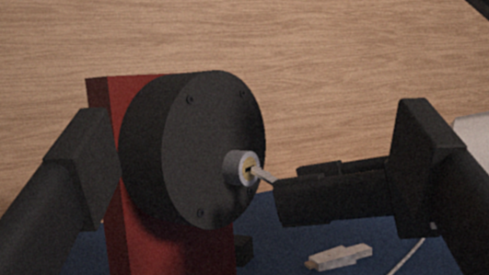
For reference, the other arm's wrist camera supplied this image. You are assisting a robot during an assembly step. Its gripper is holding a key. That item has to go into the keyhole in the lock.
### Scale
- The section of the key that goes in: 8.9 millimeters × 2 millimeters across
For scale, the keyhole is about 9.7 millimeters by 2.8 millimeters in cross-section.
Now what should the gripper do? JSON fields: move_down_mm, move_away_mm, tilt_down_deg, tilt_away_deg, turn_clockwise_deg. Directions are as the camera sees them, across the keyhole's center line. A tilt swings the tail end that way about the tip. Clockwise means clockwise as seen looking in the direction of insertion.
{"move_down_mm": 0.7, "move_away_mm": -2.7, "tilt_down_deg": -19, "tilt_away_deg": 8, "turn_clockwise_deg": 2}

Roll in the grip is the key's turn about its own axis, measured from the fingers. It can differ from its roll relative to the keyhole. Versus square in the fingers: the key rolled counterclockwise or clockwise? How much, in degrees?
7.1 degrees counterclockwise
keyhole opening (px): (249, 168)
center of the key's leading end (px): (253, 167)
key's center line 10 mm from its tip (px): (264, 174)
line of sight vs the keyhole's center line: 54.1 degrees
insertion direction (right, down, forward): [-0.81, -0.03, 0.59]
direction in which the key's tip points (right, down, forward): [-0.64, -0.34, 0.69]
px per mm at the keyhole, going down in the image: 1.7
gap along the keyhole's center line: 0.7 mm
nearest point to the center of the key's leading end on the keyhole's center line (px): (250, 168)
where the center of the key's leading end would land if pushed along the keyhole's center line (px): (252, 167)
